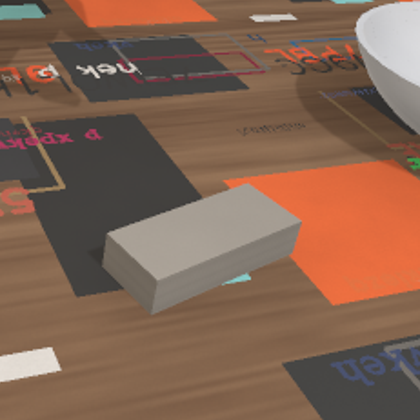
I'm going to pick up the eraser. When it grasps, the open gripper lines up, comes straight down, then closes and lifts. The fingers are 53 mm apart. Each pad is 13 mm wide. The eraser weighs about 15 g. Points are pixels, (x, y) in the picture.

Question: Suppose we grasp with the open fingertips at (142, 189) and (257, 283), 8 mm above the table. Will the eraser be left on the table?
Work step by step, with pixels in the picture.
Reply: Way in: clear.
The fingers overlap it by 5 mm from their tips.
Width at the pads: 23 mm
Once gripped, the pads press on it head-on.
Weight: about 15 g
Center of mass: (203, 243), 0 mm horizontally from the middle of where it's gripped
The pads can hold that.
Answer: No.
